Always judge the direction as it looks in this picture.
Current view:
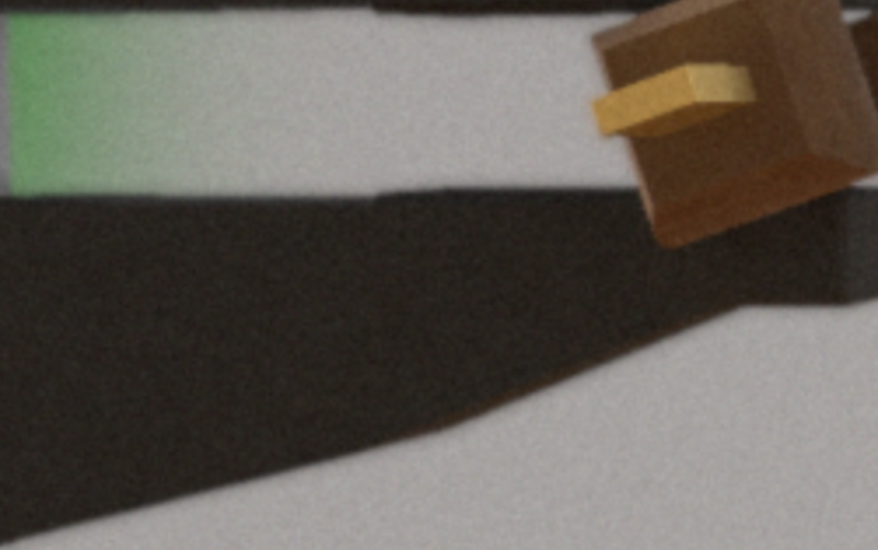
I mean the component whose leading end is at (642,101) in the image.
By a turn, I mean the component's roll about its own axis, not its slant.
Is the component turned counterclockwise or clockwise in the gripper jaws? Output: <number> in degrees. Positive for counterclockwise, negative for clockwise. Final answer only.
18.9
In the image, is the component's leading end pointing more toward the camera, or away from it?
Toward
